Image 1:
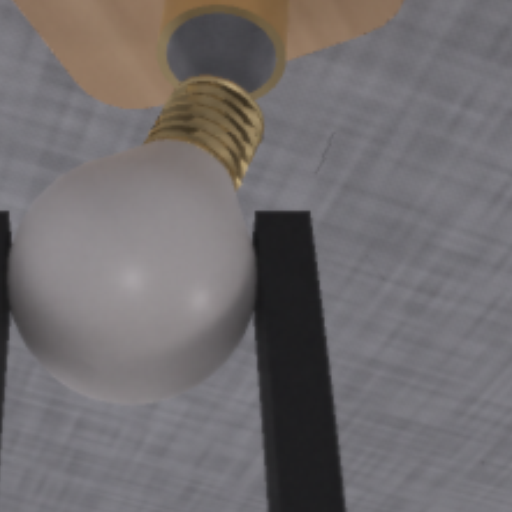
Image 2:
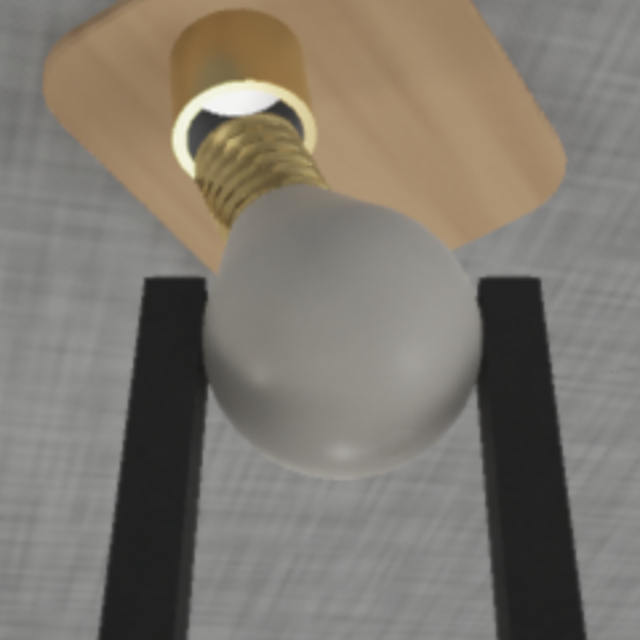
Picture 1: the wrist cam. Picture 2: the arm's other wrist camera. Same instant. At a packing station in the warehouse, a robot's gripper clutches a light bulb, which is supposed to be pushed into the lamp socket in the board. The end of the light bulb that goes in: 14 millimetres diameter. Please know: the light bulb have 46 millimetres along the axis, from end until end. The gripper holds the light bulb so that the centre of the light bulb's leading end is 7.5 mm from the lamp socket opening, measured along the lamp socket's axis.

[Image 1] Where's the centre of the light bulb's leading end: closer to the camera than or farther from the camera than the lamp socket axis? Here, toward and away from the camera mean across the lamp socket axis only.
farther

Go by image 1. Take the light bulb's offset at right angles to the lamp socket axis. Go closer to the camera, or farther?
Closer.
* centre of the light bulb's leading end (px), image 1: [218, 113]
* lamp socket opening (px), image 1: [221, 56]
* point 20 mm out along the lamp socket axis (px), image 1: [209, 157]
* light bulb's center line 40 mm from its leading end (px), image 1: [104, 331]
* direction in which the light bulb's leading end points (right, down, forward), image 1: [0.37, -0.70, 0.61]
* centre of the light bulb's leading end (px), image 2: [245, 156]
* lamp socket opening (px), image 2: [245, 138]
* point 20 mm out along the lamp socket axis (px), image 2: [258, 250]
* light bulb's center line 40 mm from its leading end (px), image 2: [372, 397]
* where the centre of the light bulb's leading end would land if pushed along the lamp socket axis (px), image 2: [241, 115]
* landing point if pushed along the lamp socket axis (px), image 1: [222, 77]

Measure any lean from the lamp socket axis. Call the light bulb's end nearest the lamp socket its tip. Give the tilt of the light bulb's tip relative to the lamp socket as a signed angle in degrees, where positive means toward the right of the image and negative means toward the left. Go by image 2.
-15°

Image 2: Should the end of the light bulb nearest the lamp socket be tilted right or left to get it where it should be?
right
